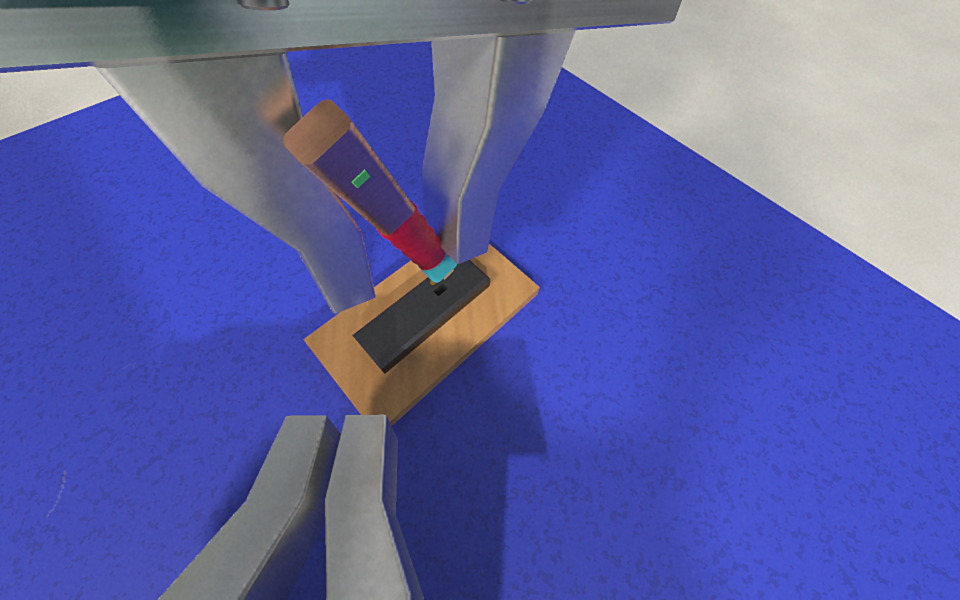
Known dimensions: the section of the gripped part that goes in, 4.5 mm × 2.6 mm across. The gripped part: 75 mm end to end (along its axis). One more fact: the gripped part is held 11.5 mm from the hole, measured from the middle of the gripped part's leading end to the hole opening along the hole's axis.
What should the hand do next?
Tilt the gripped part's upper end 11° to the right and 16° further from the camera, pivoting on its bottom. Move the gripped part 3.1 mm to the left. Then push it straight in.
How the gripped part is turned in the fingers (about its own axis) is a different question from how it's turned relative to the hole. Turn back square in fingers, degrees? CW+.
+13°
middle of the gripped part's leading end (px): [446, 272]
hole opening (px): [440, 289]
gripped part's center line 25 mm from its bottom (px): [426, 250]
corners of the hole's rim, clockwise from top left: [433, 291], [442, 283], [448, 288], [438, 296]
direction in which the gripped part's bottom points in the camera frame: [0.13, 0.16, 0.98]
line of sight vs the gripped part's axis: 19°
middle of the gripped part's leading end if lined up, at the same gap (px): [437, 273]
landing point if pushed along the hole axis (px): [449, 288]
